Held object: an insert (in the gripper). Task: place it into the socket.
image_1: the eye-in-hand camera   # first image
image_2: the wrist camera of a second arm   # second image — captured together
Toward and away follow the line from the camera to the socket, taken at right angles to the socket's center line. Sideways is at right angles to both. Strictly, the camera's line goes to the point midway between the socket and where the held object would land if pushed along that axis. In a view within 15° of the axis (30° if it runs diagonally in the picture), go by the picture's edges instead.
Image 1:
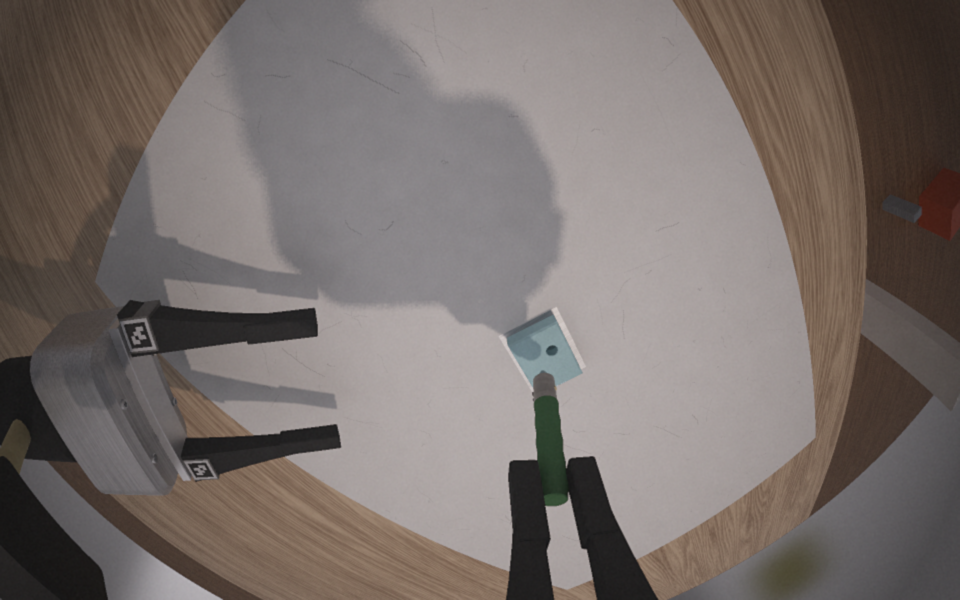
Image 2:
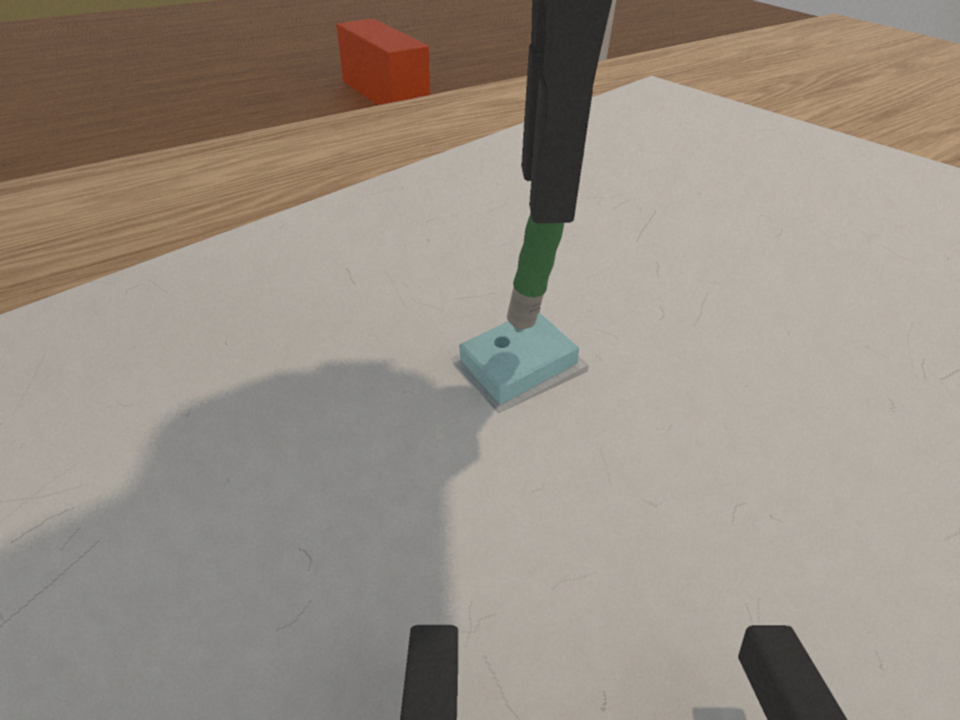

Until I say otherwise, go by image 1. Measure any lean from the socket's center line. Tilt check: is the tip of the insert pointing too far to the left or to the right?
right
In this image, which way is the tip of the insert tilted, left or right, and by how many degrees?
Right, 7 degrees
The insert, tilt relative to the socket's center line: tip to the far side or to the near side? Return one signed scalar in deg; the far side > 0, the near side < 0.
-8
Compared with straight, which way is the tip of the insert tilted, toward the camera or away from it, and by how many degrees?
Toward the camera, 8°
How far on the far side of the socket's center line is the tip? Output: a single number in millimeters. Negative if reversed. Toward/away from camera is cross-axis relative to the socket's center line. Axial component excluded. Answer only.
2.9
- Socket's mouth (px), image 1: [552, 350]
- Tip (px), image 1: [542, 372]
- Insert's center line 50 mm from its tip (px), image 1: [551, 461]
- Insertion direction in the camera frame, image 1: [-0.01, -0.37, 0.93]
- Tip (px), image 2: [518, 330]
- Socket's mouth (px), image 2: [501, 341]
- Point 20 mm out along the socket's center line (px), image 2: [500, 298]
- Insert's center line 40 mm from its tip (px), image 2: [543, 234]
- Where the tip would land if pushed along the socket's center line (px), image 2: [518, 352]
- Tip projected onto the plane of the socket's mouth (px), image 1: [539, 360]
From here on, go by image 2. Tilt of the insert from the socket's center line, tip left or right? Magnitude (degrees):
Left, 10°
